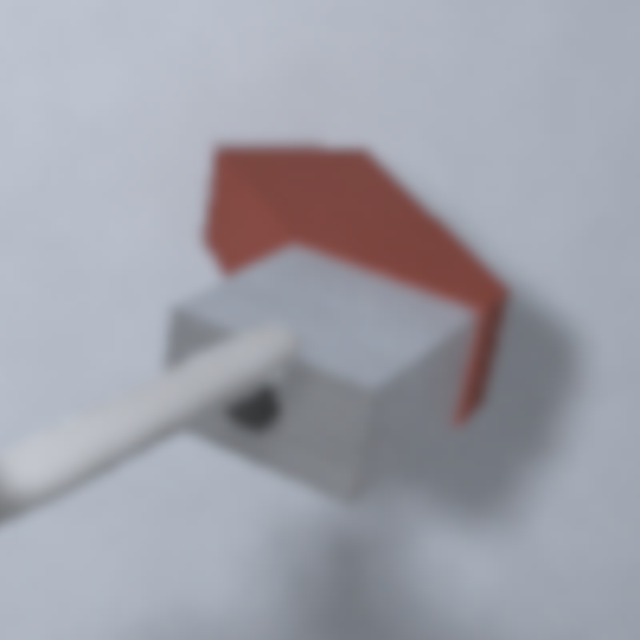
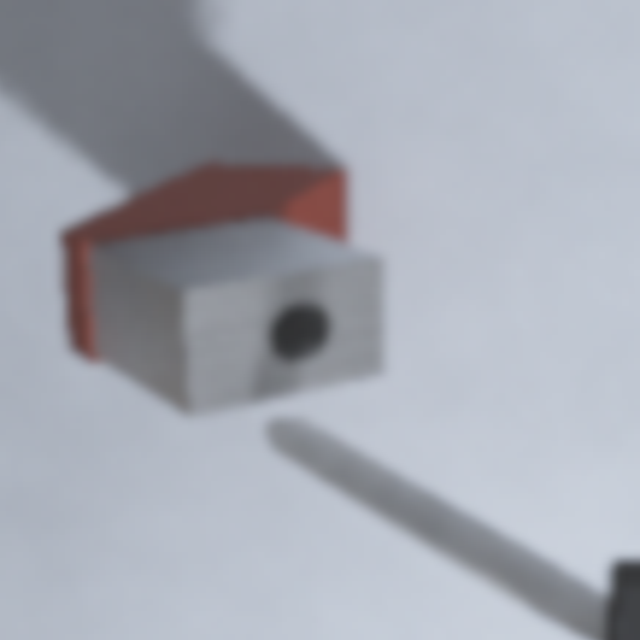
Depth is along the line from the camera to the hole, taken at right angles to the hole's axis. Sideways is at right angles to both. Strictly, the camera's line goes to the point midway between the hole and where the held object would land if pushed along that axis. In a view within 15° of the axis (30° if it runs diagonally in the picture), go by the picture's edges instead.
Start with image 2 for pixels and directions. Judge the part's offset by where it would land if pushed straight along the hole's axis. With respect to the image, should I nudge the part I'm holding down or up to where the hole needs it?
up

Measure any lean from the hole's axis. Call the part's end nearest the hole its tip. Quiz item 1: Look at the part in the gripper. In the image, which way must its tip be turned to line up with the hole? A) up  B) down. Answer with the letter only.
B

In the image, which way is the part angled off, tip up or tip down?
Tip up
